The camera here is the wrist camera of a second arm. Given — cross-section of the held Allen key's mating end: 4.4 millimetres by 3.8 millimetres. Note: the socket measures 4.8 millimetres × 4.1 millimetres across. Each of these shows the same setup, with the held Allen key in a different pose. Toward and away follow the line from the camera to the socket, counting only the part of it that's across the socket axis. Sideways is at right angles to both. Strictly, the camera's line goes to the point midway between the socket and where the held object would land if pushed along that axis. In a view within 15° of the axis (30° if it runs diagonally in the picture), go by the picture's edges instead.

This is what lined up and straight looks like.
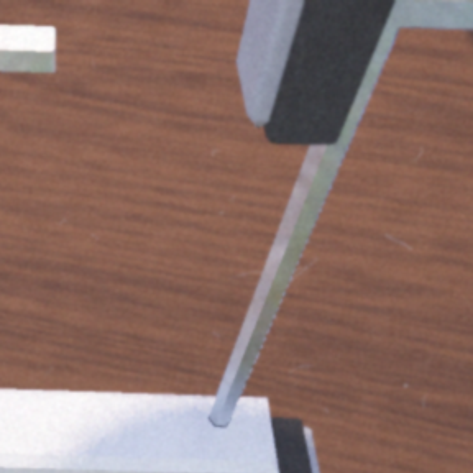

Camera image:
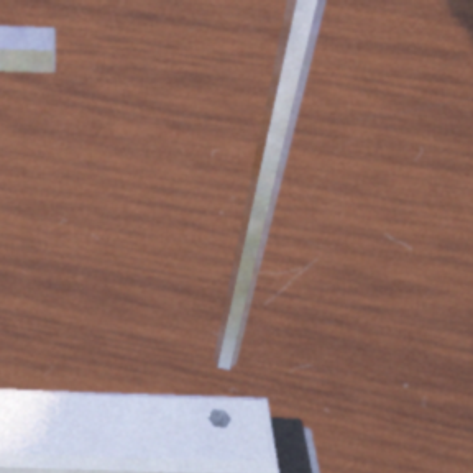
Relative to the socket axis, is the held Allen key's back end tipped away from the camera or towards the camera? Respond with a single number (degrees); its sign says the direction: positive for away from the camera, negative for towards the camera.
6.7

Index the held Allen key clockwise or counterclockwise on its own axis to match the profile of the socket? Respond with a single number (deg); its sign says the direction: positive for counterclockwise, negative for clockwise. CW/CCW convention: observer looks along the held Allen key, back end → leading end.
13.8

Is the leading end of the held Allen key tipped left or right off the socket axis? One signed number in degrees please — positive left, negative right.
-5.1
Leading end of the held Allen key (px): (224, 362)
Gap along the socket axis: 6.7 mm

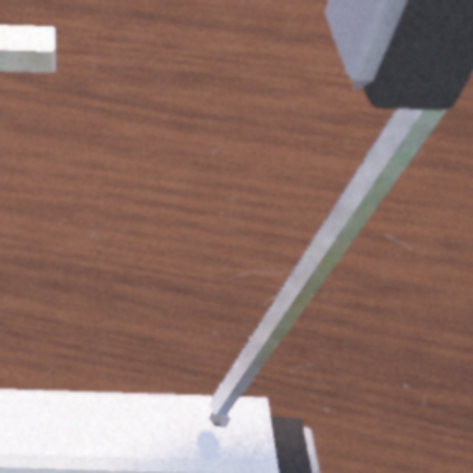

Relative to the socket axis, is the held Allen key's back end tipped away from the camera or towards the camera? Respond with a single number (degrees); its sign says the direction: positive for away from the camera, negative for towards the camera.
-0.3

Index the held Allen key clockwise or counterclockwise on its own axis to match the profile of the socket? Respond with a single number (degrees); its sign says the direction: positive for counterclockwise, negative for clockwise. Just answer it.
-3.1

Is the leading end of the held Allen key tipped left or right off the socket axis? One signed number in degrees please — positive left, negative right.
7.0
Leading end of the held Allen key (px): (219, 406)
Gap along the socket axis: 8.7 mm
